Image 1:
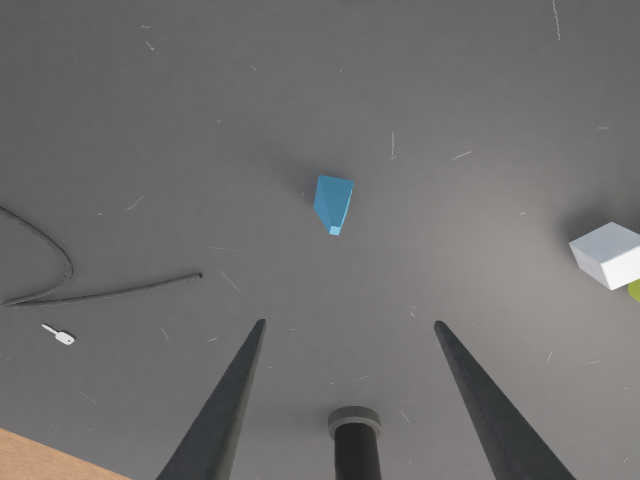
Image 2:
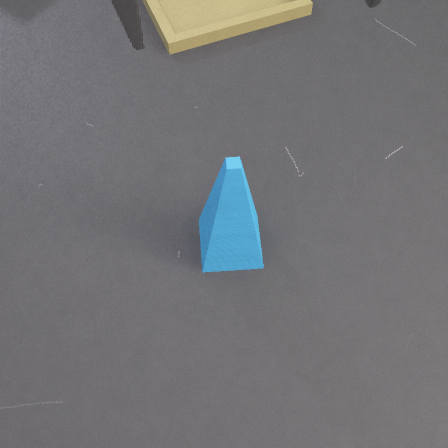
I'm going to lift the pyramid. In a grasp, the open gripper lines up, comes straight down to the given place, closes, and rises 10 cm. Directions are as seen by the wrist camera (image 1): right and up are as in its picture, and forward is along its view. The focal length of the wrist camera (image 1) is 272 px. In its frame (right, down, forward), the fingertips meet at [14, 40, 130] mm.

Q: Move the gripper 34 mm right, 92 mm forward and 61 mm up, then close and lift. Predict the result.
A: A finger hits the pyramid on the way in.

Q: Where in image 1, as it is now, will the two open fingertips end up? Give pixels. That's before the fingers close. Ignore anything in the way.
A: [330, 214] and [428, 214]

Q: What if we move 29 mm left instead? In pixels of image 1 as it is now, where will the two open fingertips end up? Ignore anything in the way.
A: [206, 322] and [373, 324]

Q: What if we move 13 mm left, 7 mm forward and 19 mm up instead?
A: [243, 282] and [402, 283]

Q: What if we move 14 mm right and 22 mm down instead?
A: [296, 368] and [465, 371]

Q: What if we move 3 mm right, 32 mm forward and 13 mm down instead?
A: [281, 328] and [416, 329]

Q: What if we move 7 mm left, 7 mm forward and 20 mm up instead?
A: [255, 279] and [415, 279]

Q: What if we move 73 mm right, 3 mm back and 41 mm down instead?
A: [419, 411] and [594, 414]

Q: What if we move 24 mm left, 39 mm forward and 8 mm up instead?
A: [240, 291] and [369, 291]
